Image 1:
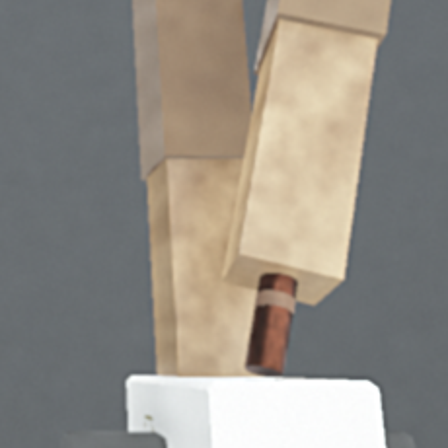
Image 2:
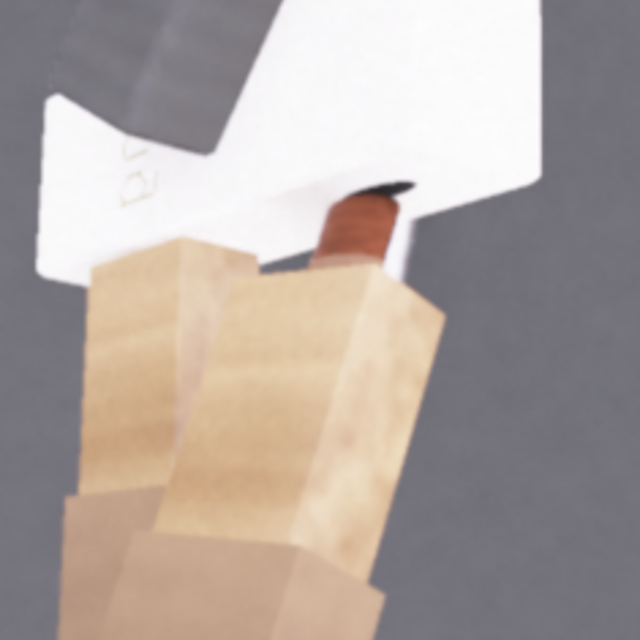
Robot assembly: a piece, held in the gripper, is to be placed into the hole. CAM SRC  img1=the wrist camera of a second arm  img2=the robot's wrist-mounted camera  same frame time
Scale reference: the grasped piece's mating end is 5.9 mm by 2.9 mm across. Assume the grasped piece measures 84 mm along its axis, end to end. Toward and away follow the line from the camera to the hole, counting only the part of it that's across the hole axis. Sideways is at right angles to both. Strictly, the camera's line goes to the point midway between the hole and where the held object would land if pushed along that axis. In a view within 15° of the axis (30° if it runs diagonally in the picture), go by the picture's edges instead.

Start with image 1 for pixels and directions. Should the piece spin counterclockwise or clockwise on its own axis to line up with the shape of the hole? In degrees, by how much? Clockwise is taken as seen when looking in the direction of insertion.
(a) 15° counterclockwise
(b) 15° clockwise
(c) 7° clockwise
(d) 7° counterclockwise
d

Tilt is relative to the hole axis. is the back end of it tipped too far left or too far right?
right

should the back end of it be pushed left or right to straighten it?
left

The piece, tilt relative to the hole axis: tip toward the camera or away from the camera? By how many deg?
toward, 8°

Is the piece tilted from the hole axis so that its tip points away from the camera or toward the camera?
toward

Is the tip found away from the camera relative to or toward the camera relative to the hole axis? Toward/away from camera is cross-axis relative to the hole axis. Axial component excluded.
away

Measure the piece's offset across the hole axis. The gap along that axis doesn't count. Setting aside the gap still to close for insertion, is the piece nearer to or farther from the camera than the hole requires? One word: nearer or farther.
farther

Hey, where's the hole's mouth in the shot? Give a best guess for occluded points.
(269, 380)

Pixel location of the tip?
(263, 371)

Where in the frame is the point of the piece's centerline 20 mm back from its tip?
(303, 128)

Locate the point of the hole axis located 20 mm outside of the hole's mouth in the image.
(247, 119)

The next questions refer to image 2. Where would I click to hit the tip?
(364, 205)

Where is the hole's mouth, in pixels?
(378, 192)

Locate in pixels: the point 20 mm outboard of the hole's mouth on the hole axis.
(375, 477)

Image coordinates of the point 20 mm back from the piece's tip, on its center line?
(283, 468)

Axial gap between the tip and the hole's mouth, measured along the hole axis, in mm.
1 mm

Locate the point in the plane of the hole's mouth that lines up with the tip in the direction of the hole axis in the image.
(364, 197)

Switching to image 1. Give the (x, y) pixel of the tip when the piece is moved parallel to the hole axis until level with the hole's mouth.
(264, 380)
